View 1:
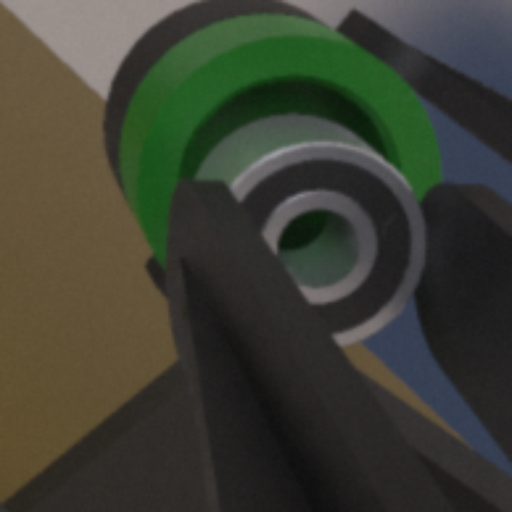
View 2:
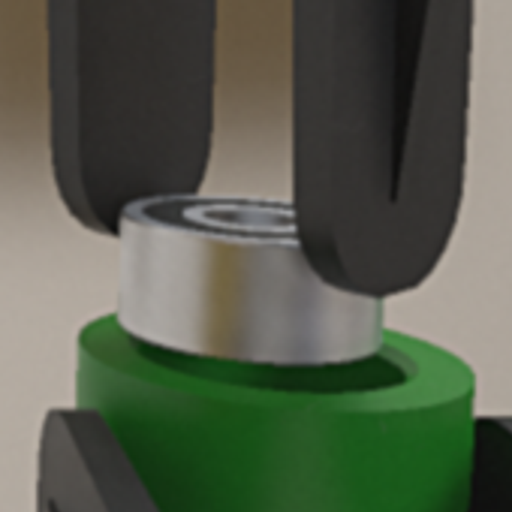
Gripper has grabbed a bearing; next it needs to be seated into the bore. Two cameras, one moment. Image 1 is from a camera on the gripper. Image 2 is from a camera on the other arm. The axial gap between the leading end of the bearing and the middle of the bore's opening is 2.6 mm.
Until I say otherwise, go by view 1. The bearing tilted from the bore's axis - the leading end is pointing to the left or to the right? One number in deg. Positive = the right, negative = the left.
0
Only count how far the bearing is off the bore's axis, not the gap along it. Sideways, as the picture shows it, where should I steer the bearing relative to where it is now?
Further right
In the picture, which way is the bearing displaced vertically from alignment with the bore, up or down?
Down
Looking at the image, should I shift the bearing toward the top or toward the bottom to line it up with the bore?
Shift it toward the top of the image.
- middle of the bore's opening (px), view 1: (289, 183)
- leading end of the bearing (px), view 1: (289, 213)
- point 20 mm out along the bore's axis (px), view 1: (350, 252)
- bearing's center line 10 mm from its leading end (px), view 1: (317, 248)
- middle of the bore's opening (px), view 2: (269, 351)
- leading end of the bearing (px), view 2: (246, 326)
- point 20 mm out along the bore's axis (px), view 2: (279, 137)
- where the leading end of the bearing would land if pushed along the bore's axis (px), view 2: (245, 353)
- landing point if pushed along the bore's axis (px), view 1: (282, 205)
